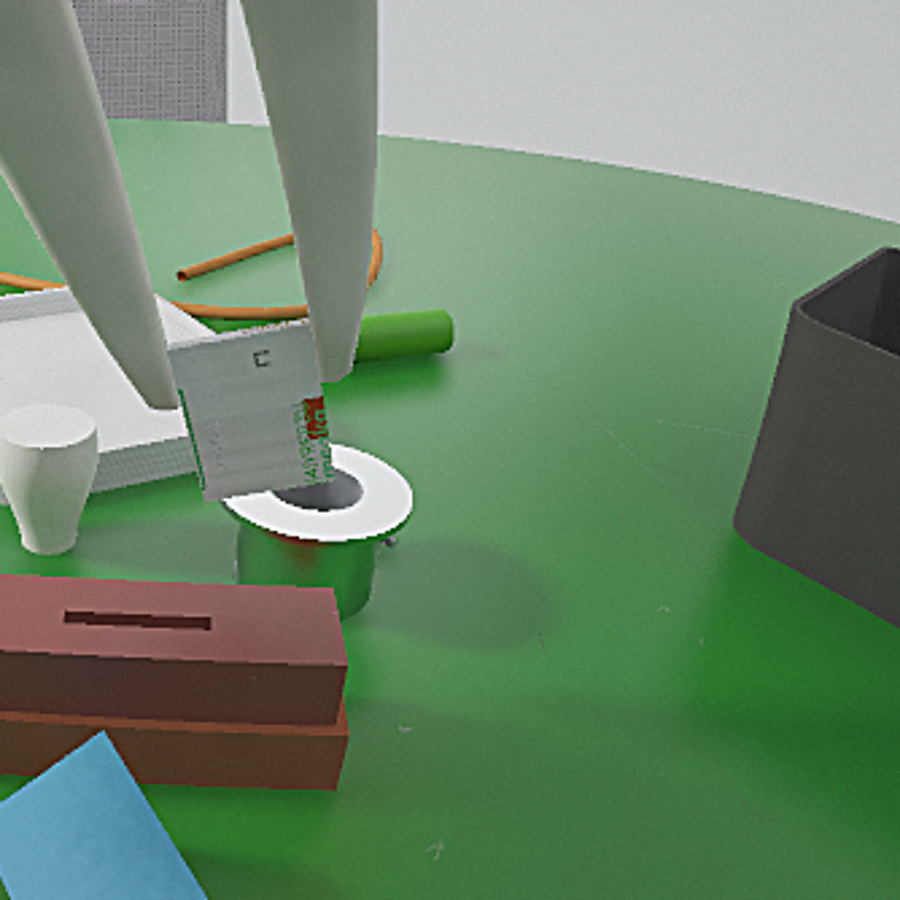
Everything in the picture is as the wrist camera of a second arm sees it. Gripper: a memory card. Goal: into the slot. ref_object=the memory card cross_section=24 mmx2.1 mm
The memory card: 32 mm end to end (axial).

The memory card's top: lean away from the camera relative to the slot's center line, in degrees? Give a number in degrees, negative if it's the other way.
-7
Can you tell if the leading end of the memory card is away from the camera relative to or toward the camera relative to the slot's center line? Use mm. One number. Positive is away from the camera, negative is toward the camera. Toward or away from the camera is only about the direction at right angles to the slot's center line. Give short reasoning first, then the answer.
Bottom at (269, 488), slot at (137, 620)
Gap along the axis ≈ 15.7 mm
Pushed straight in, it lands at (262, 561)
Its miss has a component of 68.4 px away from the camera
Scale that way ≈ 3.21 px/mm
Offset = 68.4 / 3.21 = 21.3 mm
Final answer: 21.3
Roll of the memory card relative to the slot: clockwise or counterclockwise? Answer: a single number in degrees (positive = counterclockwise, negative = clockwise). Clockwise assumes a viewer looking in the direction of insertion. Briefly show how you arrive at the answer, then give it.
Across its bottom, its midline runs from (205, 499) to (335, 478)
Matched to the slot, that would run from (205, 500) to (334, 477)
So it's rolled about 1° clockwise
Final answer: -1
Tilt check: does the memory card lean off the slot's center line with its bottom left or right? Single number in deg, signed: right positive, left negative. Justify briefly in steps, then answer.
Bottom at (269, 488)
30 mm back along its center line: (240, 343)
If it were straight, that would be at (283, 331)
The difference has a component of 43.4 px left
At about 6.0 px/mm, that's 43.4 / 6.0 = 7.2 mm
Its top leans asin(7.2 / 30) = 14° that way, so its bottom points right
Final answer: 14
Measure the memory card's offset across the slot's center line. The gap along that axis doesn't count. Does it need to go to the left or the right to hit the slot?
left
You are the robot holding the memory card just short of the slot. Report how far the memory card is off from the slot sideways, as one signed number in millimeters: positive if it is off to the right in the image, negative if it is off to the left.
+21.6 mm
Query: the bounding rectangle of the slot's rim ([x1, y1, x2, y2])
[62, 610, 211, 630]
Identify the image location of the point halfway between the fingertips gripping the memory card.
(249, 388)
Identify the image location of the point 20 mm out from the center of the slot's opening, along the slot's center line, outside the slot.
(140, 521)
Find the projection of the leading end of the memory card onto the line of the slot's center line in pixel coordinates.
(140, 544)
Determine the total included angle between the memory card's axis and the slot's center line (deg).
16°
